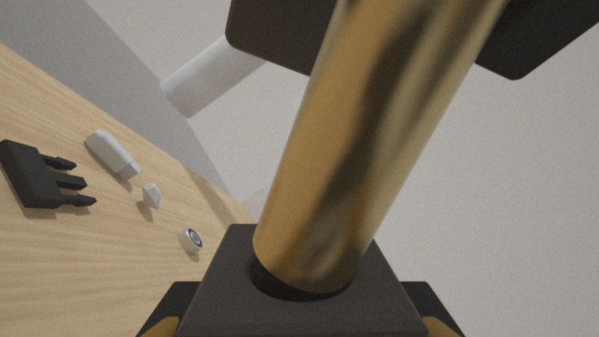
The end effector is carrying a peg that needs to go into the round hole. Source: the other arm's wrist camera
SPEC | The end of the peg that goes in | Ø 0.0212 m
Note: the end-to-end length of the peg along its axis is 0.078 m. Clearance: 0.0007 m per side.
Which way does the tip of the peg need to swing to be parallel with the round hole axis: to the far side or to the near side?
near side
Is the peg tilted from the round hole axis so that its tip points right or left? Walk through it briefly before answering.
Tip at (303, 250)
30 mm back along its center line: (366, 111)
If it were straight, that would be at (303, 97)
The difference has a component of 60.4 px right
At about 5.88 px/mm, that's 60.4 / 5.88 = 10.3 mm
Its tail end leans asin(10.3 / 30) = 20° that way, so its tip points left
Final answer: left
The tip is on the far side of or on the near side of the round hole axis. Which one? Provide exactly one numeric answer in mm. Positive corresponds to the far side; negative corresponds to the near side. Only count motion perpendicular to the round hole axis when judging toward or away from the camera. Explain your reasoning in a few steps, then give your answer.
Tip at (303, 250), round hole at (301, 264)
Gap along the axis ≈ 4.8 mm
Pushed straight in, it lands at (303, 270)
Its miss has a component of 6.3 px to the near side
Scale that way ≈ 2.63 px/mm
Offset = 6.3 / 2.63 = 2.4 mm
Final answer: -2.4
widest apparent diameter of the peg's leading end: 106 px
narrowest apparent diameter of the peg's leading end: 64 px
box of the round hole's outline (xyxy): [248, 240, 354, 299]
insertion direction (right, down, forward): [0.00, 0.97, 0.26]
